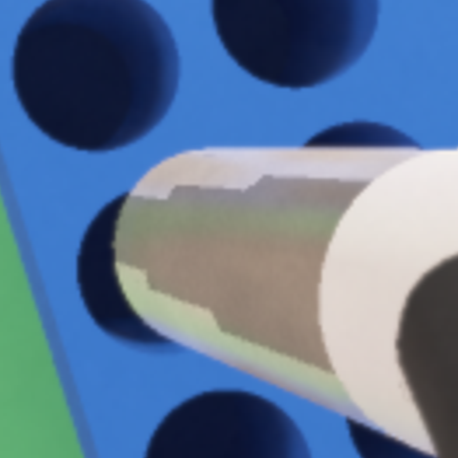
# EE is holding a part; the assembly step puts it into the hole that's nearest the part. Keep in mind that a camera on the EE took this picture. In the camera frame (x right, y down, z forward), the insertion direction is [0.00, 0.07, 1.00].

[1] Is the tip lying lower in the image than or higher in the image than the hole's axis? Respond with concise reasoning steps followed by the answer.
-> Tip at [208, 247], hole at [161, 269]
Gap along the axis ≈ 43.3 mm
Pushed straight in, it lands at [159, 234]
Its miss has a component of 35.7 px toward the top of the picture
Scale that way ≈ 6.3 px/mm
Offset = 35.7 / 6.3 = 5.7 mm
So: Higher
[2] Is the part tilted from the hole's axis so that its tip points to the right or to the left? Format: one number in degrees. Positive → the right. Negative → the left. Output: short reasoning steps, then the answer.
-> Tip at [208, 247]
50 mm back along its center line: [375, 282]
If it were straight, that would be at [302, 273]
The difference has a component of 73.7 px to the right
At about 10.4 px/mm, that's 73.7 / 10.4 = 7.1 mm
Its back end leans asin(7.1 / 50) = 8° that way, so its tip points to the left
So: -8
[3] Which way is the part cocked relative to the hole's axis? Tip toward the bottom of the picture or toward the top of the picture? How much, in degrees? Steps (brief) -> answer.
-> Tip at [208, 247]
50 mm back along its center line: [375, 282]
If it were straight, that would be at [302, 273]
The difference has a component of 9.3 px toward the bottom of the picture
At about 10.49 px/mm, that's 9.3 / 10.49 = 0.9 mm
Its back end leans asin(0.9 / 50) = 1° that way, so its tip points toward the top of the picture
So: 1° up
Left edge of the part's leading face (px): [122, 248]
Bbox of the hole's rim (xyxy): [76, 185, 245, 355]
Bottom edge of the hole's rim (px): [162, 355]
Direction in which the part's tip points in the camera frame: [-0.14, 0.06, 0.99]
